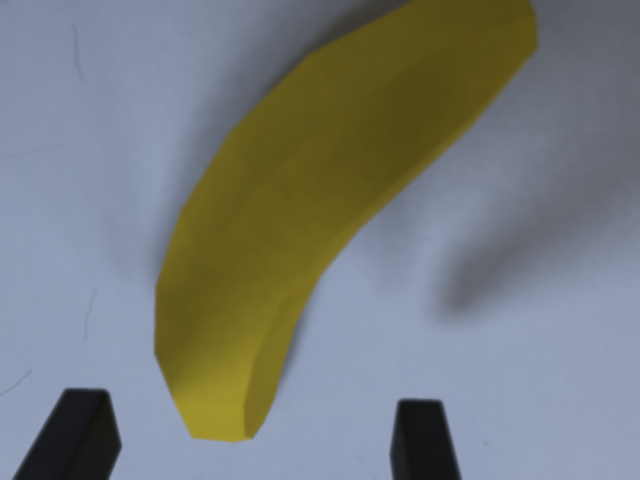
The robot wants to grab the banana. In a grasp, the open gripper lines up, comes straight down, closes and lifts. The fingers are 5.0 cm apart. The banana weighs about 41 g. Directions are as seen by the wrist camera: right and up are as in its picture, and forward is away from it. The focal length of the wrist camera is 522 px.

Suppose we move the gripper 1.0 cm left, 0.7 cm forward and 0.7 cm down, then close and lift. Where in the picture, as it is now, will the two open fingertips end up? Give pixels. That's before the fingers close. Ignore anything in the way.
(78, 443) and (336, 451)

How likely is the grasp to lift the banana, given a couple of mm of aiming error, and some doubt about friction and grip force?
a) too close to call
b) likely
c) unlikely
c
